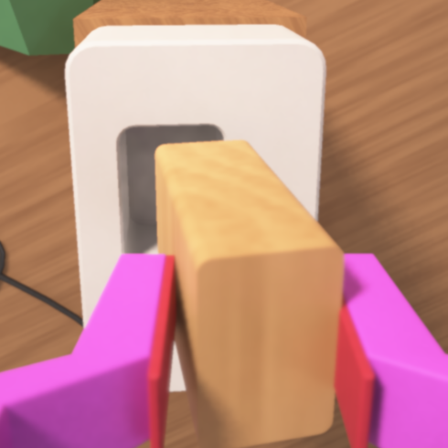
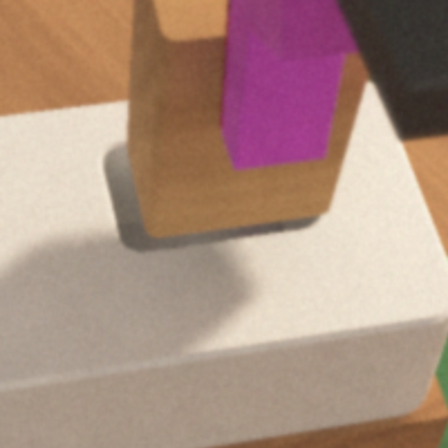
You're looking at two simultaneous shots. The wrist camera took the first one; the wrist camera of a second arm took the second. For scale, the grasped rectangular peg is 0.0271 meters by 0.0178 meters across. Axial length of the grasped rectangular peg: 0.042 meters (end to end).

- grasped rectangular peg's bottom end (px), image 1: (203, 210)
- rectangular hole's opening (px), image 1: (173, 198)
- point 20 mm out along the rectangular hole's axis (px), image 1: (174, 244)
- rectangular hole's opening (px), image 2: (208, 185)
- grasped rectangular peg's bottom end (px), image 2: (228, 174)
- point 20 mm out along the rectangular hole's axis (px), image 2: (217, 89)
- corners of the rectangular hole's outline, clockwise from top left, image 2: (97, 147), (288, 122), (322, 224), (123, 252)
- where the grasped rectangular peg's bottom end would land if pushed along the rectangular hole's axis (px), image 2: (224, 213)
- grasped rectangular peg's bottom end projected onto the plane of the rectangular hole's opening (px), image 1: (201, 192)
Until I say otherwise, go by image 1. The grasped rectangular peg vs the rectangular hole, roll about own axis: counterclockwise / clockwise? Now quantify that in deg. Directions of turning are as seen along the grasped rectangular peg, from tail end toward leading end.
0 deg
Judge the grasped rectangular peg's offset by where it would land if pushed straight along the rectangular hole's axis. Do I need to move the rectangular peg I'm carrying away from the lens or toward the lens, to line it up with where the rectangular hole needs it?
I need to move it away from the lens.
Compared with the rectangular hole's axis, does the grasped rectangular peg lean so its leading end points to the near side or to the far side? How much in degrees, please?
near side, 1 deg
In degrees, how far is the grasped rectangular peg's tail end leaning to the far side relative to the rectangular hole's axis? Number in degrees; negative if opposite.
+1
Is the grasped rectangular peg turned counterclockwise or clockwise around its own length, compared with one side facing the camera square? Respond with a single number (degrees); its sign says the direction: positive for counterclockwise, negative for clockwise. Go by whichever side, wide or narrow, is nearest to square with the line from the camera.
-22
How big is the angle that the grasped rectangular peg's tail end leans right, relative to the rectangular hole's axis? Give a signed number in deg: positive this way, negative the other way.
+7
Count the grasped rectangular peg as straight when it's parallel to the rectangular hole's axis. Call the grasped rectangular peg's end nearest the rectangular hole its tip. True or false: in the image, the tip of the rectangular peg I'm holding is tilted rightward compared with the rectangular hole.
False
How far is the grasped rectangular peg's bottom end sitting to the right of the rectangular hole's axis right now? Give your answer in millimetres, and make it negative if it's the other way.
+5.7
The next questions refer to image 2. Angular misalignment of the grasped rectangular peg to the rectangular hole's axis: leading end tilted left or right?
left
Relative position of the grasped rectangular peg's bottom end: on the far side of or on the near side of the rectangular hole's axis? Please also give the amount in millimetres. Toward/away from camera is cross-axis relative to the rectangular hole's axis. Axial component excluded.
near side, 5.1 mm
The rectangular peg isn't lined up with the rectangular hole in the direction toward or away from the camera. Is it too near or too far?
Too near
